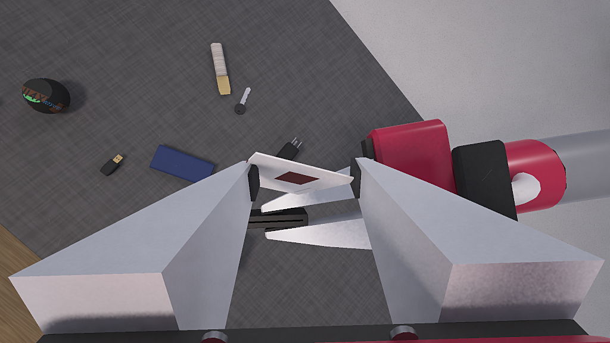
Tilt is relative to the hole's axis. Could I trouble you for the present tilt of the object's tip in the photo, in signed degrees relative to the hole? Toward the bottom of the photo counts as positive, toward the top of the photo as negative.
+8°

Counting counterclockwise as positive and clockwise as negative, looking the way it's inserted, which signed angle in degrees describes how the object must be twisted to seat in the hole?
13°

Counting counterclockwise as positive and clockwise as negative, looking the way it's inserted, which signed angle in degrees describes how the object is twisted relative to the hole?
-13°

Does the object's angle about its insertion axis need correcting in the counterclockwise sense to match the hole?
Yes.

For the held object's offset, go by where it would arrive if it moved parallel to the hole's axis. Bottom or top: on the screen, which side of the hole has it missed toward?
top

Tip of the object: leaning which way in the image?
Left

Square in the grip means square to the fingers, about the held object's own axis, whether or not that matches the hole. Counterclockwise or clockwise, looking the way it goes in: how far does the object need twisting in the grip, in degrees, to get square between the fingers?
counterclockwise, 11 degrees

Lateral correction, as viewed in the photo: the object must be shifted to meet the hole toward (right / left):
Right

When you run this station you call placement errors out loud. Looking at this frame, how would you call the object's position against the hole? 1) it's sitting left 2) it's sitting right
1
